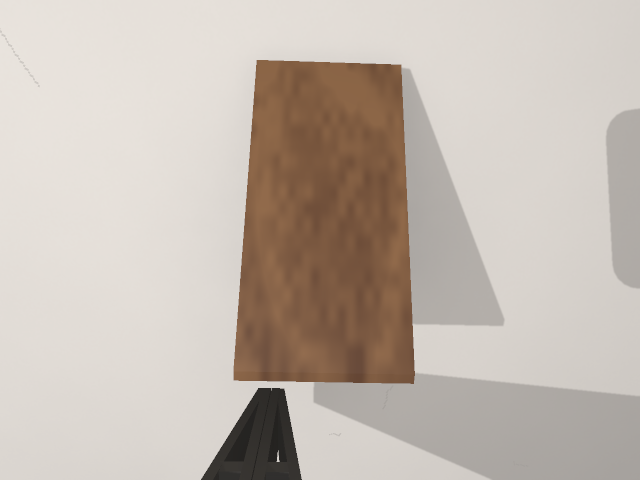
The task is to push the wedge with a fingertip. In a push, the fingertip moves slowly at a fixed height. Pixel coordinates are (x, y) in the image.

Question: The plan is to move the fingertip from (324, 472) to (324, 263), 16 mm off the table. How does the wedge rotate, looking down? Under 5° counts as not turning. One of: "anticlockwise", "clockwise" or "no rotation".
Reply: no rotation
